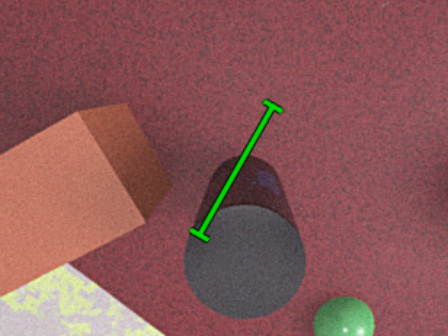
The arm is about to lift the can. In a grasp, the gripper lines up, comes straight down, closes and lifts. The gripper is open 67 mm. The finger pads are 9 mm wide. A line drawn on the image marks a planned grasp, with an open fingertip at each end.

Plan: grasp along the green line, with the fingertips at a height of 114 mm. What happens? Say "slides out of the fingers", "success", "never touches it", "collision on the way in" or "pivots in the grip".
collision on the way in
